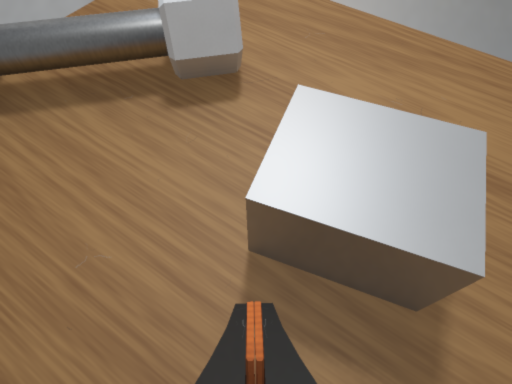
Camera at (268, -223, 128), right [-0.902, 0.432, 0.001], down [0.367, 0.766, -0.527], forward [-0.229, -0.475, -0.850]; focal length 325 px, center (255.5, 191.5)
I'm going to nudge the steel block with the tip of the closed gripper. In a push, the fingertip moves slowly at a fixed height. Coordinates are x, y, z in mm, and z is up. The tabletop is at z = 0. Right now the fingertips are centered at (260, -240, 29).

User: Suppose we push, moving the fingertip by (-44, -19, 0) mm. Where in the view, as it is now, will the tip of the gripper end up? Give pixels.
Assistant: (344, 207)

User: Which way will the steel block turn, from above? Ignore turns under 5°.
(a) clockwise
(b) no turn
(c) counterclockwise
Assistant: b

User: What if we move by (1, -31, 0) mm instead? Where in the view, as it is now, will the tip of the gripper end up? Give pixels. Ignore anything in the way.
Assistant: (210, 230)

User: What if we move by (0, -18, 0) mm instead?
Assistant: (230, 263)
